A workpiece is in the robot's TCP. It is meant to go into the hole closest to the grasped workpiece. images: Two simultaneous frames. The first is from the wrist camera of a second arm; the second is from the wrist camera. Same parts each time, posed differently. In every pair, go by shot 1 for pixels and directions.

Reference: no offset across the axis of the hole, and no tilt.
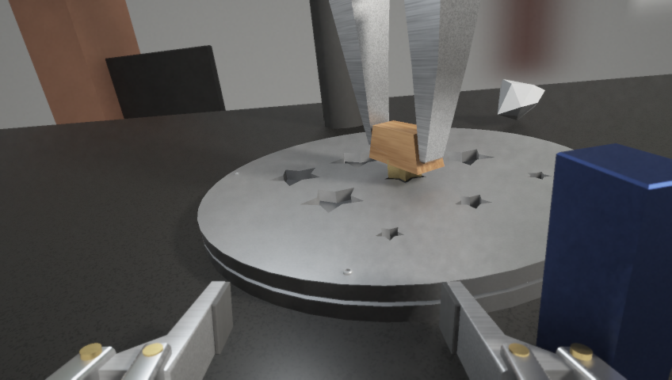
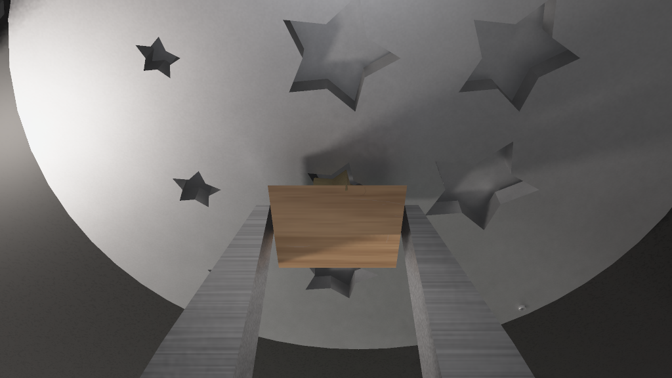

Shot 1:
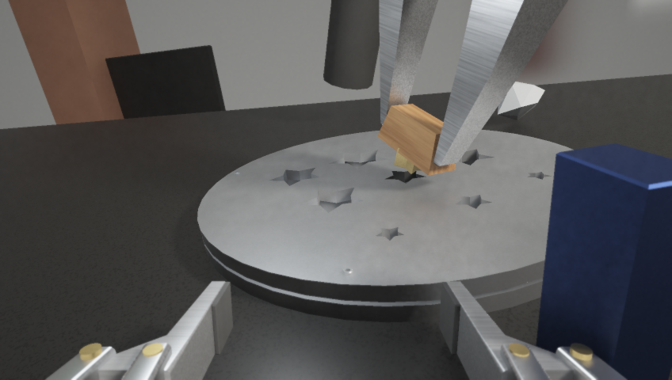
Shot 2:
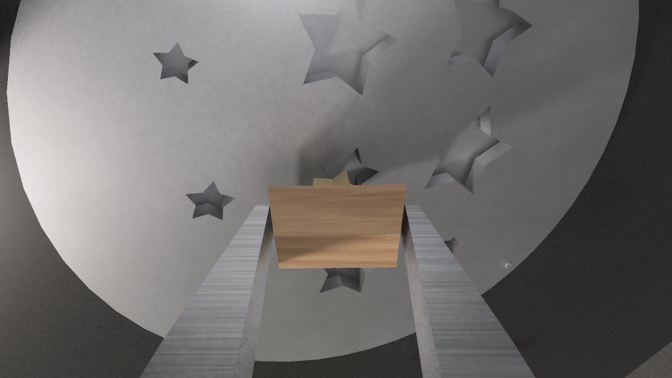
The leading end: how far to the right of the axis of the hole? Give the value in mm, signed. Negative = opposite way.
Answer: 3.9
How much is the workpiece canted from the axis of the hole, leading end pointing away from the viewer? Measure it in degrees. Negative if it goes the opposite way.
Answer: 9.7
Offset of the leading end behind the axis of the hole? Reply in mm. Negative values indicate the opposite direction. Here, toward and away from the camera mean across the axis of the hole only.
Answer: -6.1

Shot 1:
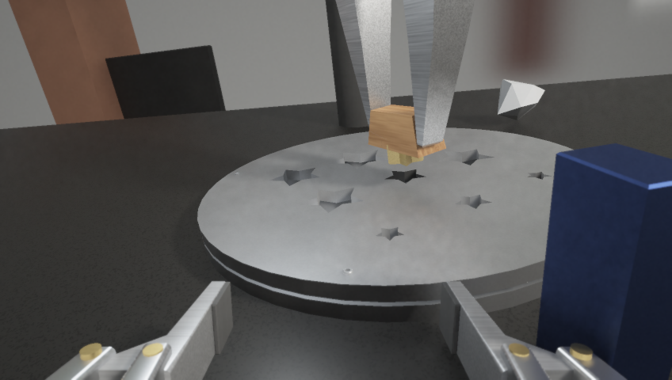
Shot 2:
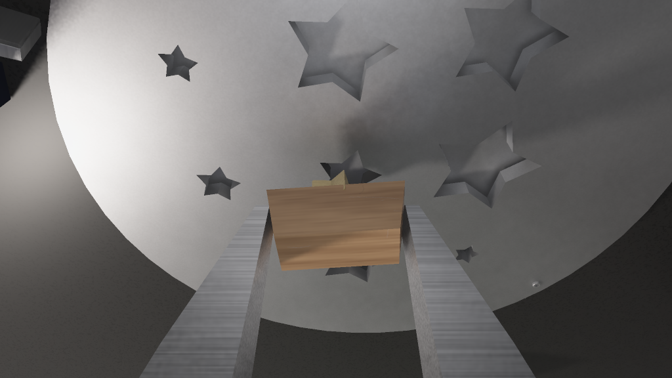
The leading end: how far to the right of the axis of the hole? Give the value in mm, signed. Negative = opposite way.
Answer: 1.1
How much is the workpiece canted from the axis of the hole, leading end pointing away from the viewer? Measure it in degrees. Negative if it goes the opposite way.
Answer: 0.5
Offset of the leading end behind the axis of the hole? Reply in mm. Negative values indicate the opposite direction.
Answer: -5.4

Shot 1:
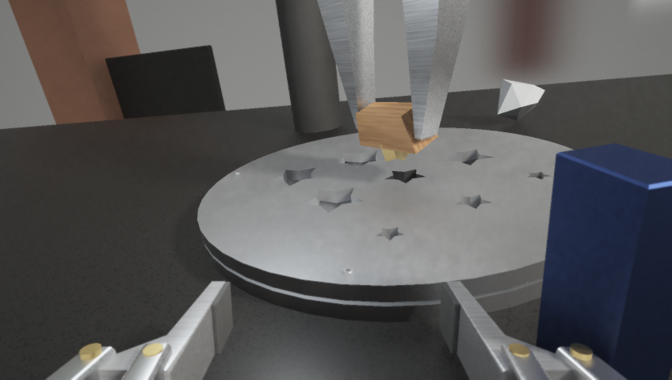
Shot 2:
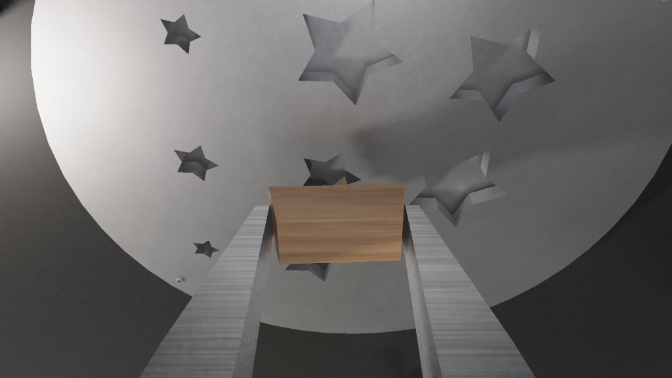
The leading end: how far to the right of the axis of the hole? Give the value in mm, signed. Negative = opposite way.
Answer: -1.8
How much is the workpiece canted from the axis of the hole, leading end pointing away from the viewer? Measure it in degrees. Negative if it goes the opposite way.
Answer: 9.7
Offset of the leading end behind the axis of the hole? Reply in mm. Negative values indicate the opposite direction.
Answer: 2.6

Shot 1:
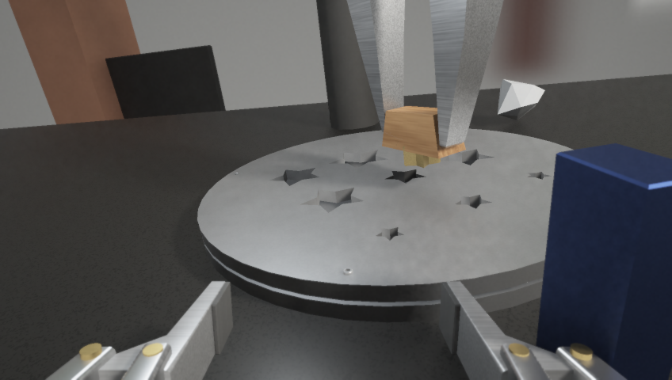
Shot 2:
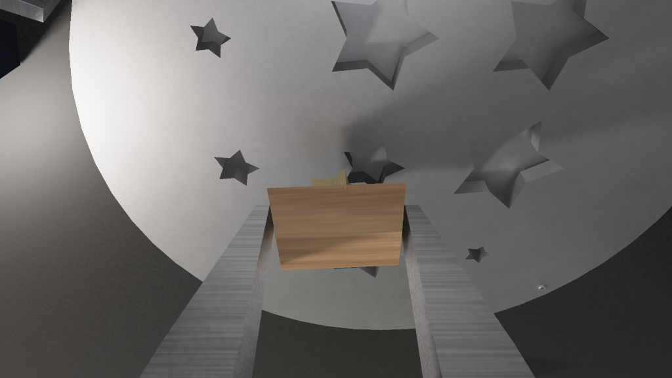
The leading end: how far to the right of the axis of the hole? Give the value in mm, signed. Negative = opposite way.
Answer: 10.9
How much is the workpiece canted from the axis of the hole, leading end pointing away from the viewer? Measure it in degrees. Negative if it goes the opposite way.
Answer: -1.4
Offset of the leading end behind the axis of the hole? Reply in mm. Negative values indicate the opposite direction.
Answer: -9.9
